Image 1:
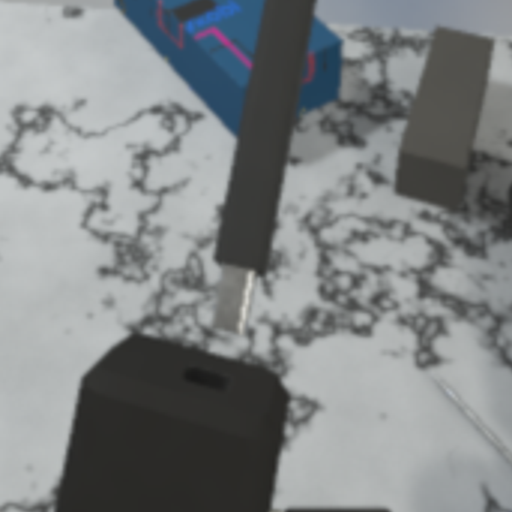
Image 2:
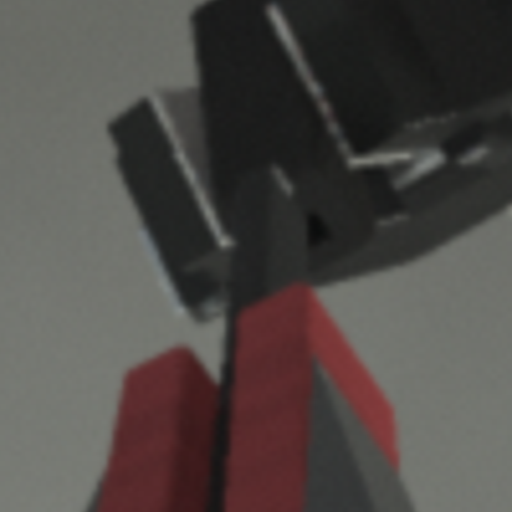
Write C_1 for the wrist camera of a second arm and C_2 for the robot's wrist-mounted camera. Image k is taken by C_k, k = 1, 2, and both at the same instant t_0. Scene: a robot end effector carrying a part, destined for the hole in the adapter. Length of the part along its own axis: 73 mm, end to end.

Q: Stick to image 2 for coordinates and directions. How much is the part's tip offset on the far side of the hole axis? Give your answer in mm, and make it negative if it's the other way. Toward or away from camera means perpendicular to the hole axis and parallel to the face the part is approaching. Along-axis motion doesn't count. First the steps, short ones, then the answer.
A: Image 2: tip at [273, 184], hole at [312, 230]
Image 1: tip at [228, 331], hole at [207, 377]
Let g be the gap along the axis, d the offset away from image 2's camera, and s the offset to the right in image 2
s ≈ -3.4 mm
In image 2 it looks -6.1 mm out along the axis: 0.64 g + 0.77 d + 0.01 s = -6.1
In image 1 it looks 4.1 mm out along the axis: 0.97 g - 0.23 d - 0.12 s = 4.1
Solving: g = 1.6 mm, d = -9.2 mm
So: -9.2
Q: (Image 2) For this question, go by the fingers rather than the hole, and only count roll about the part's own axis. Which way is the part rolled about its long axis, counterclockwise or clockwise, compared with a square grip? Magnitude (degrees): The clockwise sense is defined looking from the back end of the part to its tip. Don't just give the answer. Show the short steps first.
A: Across its tip, its midline runs from [262, 190] to [284, 178]
Square in the fingers, that would run from [262, 190] to [284, 178]
So it's rolled about 0°
So: 0°
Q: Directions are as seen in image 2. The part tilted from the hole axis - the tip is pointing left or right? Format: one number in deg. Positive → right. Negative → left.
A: 5
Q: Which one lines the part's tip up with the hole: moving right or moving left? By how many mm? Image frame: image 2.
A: 3.4 mm right
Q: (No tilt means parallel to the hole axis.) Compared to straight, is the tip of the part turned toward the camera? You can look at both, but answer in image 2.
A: No
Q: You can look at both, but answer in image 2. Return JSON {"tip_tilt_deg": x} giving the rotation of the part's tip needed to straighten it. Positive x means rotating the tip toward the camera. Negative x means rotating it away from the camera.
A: {"tip_tilt_deg": 12}
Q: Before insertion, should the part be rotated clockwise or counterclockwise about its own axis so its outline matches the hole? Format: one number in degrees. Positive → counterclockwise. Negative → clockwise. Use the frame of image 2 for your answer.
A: 0
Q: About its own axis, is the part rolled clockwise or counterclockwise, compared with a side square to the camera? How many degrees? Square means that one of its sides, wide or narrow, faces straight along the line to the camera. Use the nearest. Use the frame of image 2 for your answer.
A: Unclear from this view: probably between 25° counterclockwise and 70° counterclockwise. I'd look again from closer, or from another side.
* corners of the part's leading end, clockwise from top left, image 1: [209, 326], [243, 335], [246, 336], [213, 327]
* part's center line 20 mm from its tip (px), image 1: [270, 112]
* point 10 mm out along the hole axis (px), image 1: [230, 249]
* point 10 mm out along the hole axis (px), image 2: [323, 284]
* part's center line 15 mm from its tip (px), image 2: [271, 246]
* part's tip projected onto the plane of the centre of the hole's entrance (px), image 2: [272, 176]
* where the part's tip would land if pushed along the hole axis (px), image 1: [224, 350]
